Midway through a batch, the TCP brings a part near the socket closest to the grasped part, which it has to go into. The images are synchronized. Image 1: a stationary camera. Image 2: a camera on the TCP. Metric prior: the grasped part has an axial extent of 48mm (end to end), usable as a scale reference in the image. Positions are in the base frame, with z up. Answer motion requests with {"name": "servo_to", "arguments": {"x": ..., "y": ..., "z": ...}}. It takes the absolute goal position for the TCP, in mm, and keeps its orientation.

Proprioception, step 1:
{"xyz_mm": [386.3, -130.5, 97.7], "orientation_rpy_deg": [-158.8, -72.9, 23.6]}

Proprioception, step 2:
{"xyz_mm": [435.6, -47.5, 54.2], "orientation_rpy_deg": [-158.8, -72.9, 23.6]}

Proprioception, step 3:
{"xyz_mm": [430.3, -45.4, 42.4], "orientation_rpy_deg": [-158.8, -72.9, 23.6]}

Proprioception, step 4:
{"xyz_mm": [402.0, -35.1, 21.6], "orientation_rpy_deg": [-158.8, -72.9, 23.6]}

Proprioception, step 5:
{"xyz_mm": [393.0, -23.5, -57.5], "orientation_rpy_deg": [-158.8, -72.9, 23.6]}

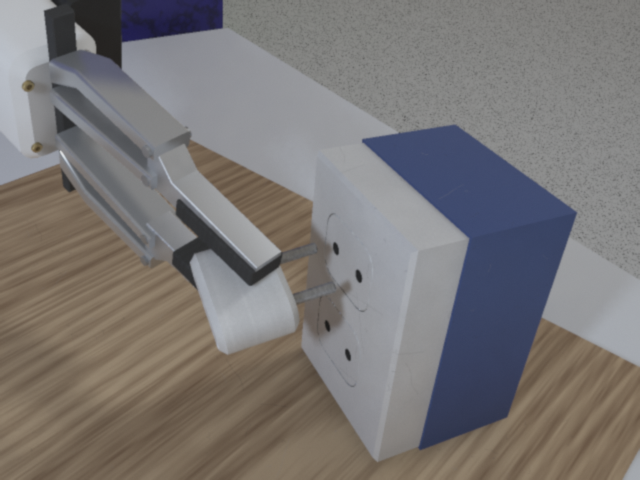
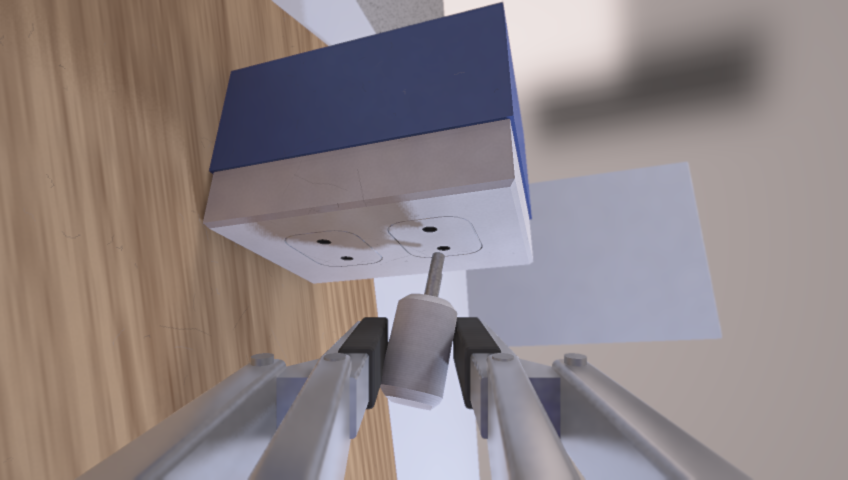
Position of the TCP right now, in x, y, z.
[393.0, -23.5, -57.5]
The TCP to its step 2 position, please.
{"name": "servo_to", "arguments": {"x": 435.6, "y": -47.5, "z": 54.2}}
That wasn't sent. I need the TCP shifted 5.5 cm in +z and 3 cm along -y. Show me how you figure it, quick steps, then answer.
Now at [393.0, -23.5, -57.5]
Move by [0.0, -30.0, 55.0]
x: 393.0 + 0.0 = 393.0
y: -23.5 - 30.0 = -53.5
z: -57.5 + 55.0 = -2.5
So: {"name": "servo_to", "arguments": {"x": 393.0, "y": -53.5, "z": -2.5}}
